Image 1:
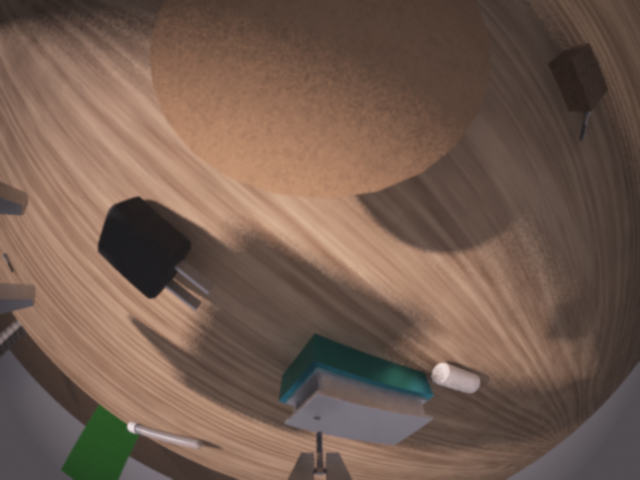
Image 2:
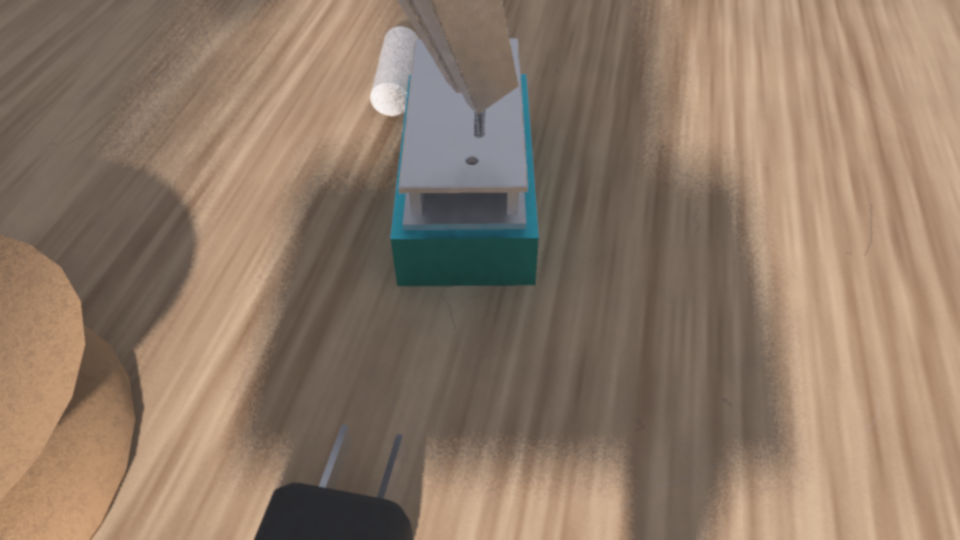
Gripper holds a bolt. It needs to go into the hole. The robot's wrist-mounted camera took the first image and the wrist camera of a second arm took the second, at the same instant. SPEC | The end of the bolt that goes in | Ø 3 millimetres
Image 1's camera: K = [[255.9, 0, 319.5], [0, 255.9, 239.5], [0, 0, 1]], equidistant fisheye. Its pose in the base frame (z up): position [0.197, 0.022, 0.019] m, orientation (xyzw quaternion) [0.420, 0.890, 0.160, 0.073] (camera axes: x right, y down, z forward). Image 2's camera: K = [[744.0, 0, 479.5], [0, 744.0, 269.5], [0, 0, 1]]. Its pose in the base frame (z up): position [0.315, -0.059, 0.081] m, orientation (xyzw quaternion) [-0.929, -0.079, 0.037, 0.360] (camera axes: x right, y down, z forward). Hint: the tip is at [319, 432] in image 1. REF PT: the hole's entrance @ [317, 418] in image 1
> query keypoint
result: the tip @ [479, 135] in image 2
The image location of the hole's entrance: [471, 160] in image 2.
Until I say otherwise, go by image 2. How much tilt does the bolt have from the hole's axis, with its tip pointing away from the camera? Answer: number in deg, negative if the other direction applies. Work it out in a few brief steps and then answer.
Tip at [479, 135]
10 mm back along its center line: [479, 102]
If it were straight, that would be at [478, 102]
The difference has a component of 0.8 px further from the camera
At about 2.33 px/mm, that's 0.8 / 2.33 = 0.3 mm
Its rear end leans asin(0.3 / 10) = 2° that way, so its tip points nearer to the camera
Final answer: -2
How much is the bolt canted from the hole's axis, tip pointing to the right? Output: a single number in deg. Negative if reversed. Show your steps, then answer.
Tip at [479, 135]
10 mm back along its center line: [479, 102]
If it were straight, that would be at [478, 102]
The difference has a component of 1.3 px to the right
At about 3.98 px/mm, that's 1.3 / 3.98 = 0.3 mm
Its rear end leans asin(0.3 / 10) = 2° that way, so its tip points to the left
Final answer: -2
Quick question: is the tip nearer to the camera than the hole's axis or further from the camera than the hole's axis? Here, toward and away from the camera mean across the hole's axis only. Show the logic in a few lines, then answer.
Image 2: tip at [479, 135], hole at [471, 160]
Image 1: tip at [319, 432], hole at [317, 418]
Let g be the gap along the axis, d the offset away from image 2's camera, and s the offset to the right in image 2
s ≈ 2.0 mm
In image 2 it looks 6.4 mm out along the axis: 0.78 g + 0.63 d = 6.4
In image 1 it looks 0.9 mm across the axis (right is positive): 0.88 d - 0.47 s = 0.9
Solving: g = 6.5 mm, d = 2.1 mm
Final answer: Further
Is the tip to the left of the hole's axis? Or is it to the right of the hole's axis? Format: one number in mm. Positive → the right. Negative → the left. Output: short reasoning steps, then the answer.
Tip at [479, 135], hole at [471, 160]
Gap along the axis ≈ 6.6 mm
Pushed straight in, it lands at [479, 155]
Its miss has a component of 7.6 px to the right
Scale that way ≈ 3.75 px/mm
Offset = 7.6 / 3.75 = 2.0 mm
Final answer: +2.0
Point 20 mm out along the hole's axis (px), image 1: [317, 455]
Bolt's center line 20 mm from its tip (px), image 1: [320, 470]
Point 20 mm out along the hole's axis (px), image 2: [470, 96]
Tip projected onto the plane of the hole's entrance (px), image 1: [319, 421]
